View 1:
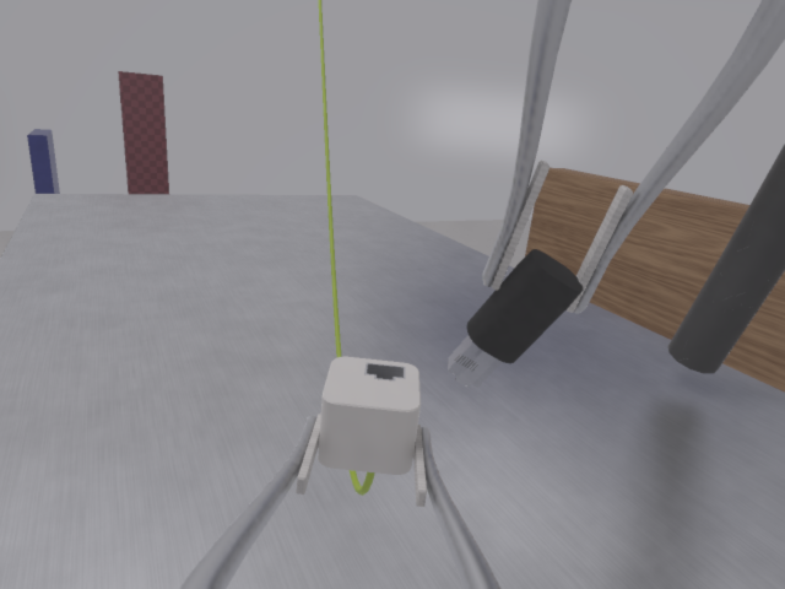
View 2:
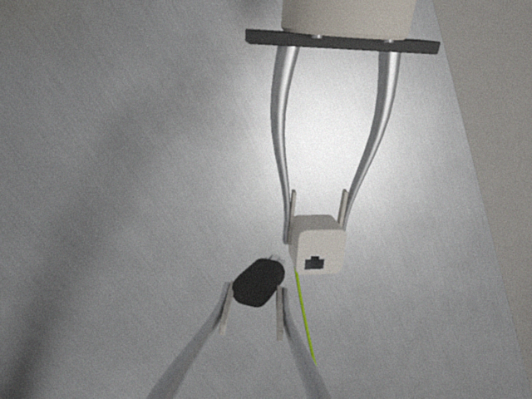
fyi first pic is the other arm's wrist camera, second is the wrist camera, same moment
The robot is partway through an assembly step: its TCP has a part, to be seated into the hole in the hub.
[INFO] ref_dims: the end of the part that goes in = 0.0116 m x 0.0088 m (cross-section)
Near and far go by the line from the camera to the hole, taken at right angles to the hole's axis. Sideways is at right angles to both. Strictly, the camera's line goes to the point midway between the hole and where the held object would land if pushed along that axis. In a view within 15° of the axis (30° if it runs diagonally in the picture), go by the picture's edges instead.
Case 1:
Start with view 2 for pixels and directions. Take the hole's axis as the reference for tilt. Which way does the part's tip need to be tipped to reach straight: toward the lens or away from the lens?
Toward the lens, by 22.8°.

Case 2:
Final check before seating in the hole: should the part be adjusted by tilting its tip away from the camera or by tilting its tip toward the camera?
It should be adjusted by tilting its tip 22.8° toward the camera.

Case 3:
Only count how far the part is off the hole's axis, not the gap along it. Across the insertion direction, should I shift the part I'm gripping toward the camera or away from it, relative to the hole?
I should shift it away from the camera.

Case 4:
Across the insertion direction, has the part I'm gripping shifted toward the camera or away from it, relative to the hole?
It has shifted toward the camera.

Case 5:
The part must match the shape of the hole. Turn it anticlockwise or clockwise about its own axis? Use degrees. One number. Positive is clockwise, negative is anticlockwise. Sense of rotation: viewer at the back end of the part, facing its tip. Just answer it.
-2.5

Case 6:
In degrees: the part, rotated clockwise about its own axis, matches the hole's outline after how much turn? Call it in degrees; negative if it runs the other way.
-2.5
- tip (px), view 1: (462, 373)
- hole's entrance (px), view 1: (385, 370)
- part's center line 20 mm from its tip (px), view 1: (500, 331)
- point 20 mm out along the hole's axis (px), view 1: (391, 314)
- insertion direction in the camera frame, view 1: [-0.11, 0.93, 0.34]
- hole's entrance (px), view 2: (314, 264)
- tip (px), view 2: (275, 263)
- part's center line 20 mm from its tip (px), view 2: (265, 274)
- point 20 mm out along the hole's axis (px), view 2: (324, 283)
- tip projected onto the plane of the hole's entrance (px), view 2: (274, 260)
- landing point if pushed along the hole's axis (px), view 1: (460, 384)

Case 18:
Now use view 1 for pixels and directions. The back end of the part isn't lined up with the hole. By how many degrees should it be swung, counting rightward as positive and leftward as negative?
-26.3°

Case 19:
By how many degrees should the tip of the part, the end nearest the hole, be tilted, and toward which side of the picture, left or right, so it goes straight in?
26.3° to the right
